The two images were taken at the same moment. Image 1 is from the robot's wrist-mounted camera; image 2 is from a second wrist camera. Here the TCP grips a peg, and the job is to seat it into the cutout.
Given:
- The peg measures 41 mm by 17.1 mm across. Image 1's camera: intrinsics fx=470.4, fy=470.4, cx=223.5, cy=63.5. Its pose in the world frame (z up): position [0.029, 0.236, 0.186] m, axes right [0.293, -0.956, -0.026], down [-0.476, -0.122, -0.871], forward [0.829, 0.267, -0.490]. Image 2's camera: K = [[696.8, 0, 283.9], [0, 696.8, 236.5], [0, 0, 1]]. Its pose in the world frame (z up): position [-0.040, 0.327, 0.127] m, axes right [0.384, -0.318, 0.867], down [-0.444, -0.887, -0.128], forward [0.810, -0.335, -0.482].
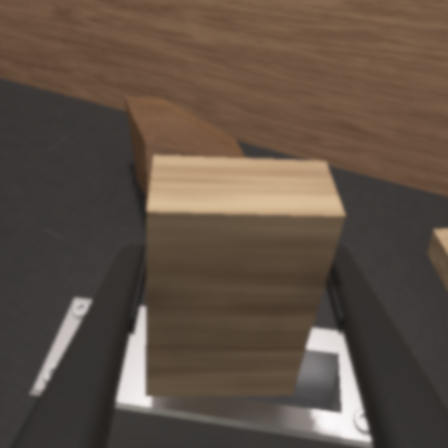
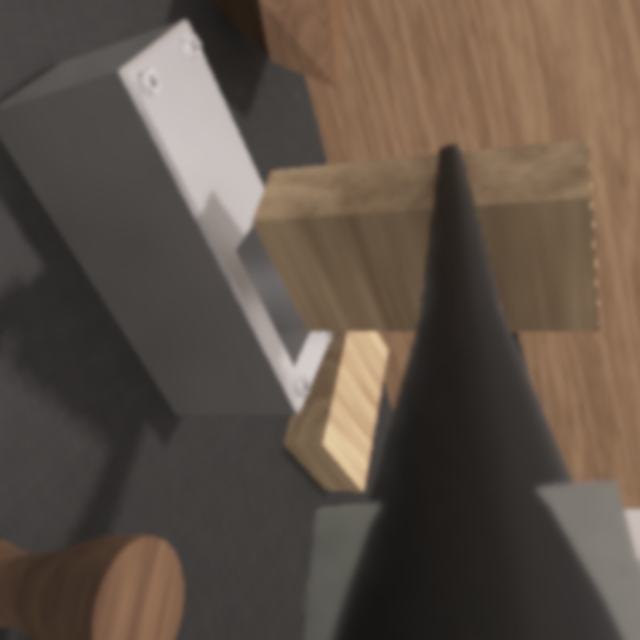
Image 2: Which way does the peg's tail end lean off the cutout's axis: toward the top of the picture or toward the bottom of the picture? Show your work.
Tip at x=290, y=254
50 mm back along its center line: x=496, y=245
If it were straight, that would be at x=491, y=227
The difference has a component of 17.4 px toward the bottom of the picture
At about 4.56 px/mm, that's 17.4 / 4.56 = 3.8 mm
Its tail end leans asin(3.8 / 50) = 4° that way, so its tip points toward the top of the picture
Answer: down
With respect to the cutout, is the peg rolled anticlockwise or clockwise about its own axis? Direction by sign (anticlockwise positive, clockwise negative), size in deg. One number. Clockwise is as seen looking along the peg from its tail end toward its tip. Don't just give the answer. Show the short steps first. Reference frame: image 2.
Across its tip, its midline runs from x=281, y=280 to x=298, y=230
Matched to the cutout, that would run from x=279, y=275 to x=300, y=235
So it's rolled about 11° anticlockwise
Answer: 11
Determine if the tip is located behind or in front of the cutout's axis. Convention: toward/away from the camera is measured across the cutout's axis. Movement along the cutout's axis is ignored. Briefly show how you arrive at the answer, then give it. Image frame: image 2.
Image 2: tip at x=290, y=254, cutout at x=277, y=291
Image 1: tip at x=218, y=363, cutout at x=273, y=372
Let g be the gap along the axis, d the offset away from image 2's camera, and s the offset downward in image 2
s ≈ -9.3 mm
In image 2 it looks 4.2 mm out along the axis: 0.87 g + 0.5 d + 0.01 s = 4.2
In image 1 it looks -16.0 mm across the axis (right is positive): 0.57 d + 0.82 s = -16.0
Solving: g = 13.4 mm, d = -14.7 mm
Answer: in front
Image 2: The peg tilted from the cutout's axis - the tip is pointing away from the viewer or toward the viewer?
toward
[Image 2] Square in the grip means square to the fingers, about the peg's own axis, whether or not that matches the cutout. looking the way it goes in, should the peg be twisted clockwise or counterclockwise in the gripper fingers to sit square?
clockwise
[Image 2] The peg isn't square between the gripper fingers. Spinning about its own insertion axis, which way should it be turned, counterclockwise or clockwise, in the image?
clockwise
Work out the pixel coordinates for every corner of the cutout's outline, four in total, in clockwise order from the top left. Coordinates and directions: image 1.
x=212, y=336, x=338, y=353, x=342, y=414, x=203, y=393
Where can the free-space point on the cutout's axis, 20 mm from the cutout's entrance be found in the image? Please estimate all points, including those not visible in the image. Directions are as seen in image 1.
x=274, y=334
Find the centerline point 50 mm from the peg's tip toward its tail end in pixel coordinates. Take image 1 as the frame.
x=235, y=246
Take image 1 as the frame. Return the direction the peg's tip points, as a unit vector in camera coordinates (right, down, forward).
[-0.09, 0.87, 0.48]
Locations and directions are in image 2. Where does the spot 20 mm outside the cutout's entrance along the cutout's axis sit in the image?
x=342, y=284
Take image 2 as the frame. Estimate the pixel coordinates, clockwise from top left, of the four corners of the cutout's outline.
x=259, y=213, x=313, y=326, x=294, y=368, x=235, y=250
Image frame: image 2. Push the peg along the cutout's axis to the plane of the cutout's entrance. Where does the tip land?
x=245, y=260
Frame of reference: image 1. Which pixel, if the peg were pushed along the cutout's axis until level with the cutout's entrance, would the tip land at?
x=219, y=388
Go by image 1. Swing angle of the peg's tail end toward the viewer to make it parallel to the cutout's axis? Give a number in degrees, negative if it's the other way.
1
